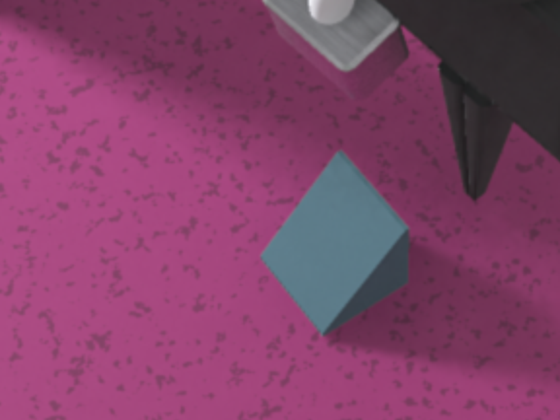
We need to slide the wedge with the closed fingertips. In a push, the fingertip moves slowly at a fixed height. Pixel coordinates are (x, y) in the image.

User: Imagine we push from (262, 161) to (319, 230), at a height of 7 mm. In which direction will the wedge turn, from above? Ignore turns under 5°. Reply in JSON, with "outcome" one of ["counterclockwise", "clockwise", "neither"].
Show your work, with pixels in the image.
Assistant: In the image, it goes mostly down.
The center of mass is at (345, 244). Projected to the push's height, it's at (345, 254).
The push's line passes through the center of mass.
Pushing down, through the center of mass, slides it with almost no turn.
Answer: {"outcome": "neither"}
